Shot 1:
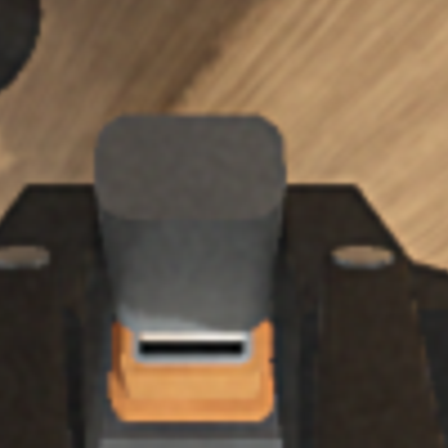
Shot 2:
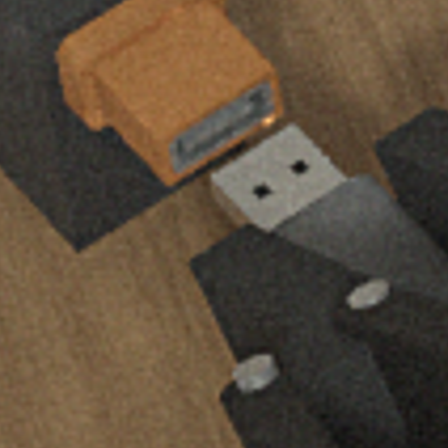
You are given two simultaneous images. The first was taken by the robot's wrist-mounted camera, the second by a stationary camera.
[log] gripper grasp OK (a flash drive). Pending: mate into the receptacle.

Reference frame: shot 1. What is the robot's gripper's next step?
It's lined up and straight, so guide it straight in.
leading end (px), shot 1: [191, 322]
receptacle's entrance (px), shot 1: [191, 336]
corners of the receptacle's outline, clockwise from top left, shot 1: [140, 316], [243, 316], [244, 355], [139, 355]
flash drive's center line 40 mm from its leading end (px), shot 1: [190, 200]
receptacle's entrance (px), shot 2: [221, 127]
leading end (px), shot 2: [252, 159]
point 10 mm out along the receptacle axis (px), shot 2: [273, 181]
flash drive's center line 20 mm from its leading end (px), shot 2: [357, 270]
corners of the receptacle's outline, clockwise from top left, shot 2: [175, 142], [263, 87], [267, 112], [180, 167]
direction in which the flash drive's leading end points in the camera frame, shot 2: [-0.64, -0.65, 0.40]
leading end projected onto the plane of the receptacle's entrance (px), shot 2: [221, 126]
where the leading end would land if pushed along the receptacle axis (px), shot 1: [191, 336]
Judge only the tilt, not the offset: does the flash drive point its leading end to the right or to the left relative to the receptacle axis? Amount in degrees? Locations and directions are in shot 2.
left, 0.1 degrees
